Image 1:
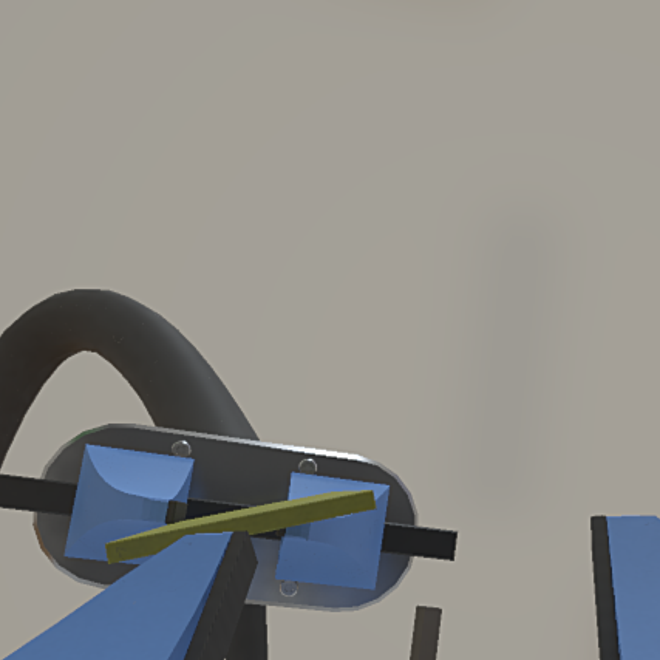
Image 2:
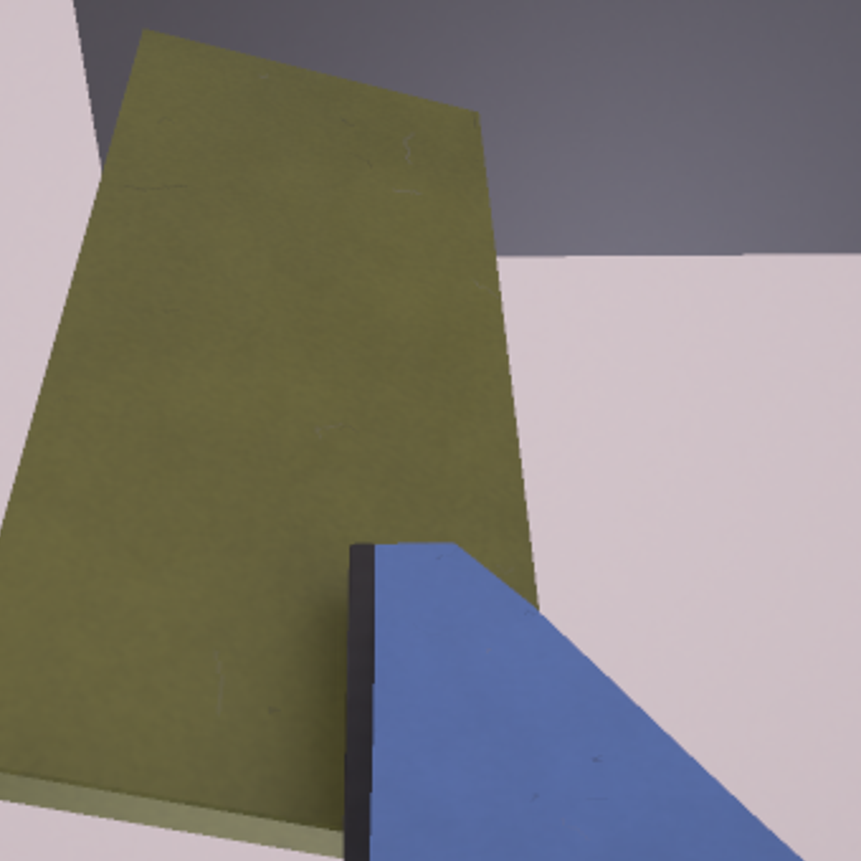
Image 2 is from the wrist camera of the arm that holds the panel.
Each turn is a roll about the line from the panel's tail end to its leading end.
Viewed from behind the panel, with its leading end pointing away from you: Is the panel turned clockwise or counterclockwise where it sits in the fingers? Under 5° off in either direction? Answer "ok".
clockwise

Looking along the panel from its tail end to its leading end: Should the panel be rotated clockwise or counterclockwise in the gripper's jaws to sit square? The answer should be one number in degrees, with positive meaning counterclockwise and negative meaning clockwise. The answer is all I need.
19

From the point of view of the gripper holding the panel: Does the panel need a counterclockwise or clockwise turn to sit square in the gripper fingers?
counterclockwise

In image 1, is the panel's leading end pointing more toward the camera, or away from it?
toward

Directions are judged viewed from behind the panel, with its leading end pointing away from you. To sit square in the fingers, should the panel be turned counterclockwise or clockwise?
counterclockwise
